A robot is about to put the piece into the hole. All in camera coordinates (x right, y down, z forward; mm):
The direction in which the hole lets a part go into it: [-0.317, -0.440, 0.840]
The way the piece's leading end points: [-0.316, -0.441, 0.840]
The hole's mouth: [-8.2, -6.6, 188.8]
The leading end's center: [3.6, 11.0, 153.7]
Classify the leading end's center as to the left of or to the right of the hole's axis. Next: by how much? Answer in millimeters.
1 mm left

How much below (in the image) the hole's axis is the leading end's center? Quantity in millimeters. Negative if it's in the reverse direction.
-1

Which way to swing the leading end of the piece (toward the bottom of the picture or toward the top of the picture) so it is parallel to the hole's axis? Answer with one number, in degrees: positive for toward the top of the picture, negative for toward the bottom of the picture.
0
